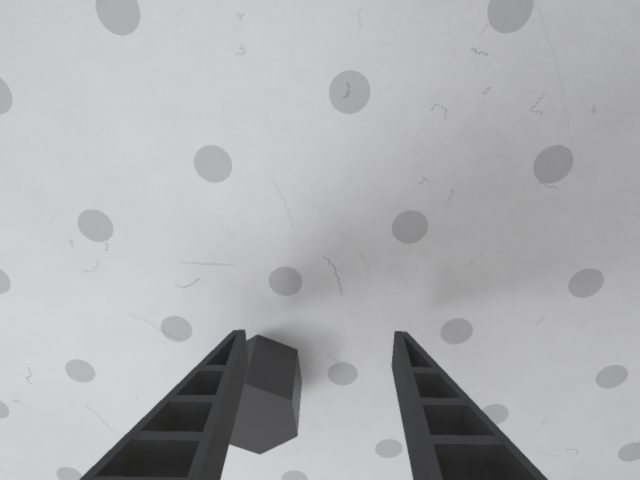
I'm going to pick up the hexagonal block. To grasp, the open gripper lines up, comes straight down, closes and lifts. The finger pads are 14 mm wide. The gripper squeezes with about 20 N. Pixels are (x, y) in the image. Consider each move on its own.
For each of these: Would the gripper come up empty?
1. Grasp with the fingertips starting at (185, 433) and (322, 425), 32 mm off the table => Yes.
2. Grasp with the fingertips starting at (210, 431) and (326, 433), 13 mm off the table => Yes.
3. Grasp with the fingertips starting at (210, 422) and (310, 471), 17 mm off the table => Yes.
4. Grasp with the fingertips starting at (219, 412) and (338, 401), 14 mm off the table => No.
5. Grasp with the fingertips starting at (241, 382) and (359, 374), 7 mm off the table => Yes.
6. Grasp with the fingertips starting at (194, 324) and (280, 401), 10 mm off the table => Yes.
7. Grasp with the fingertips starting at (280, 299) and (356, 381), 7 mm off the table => Yes.
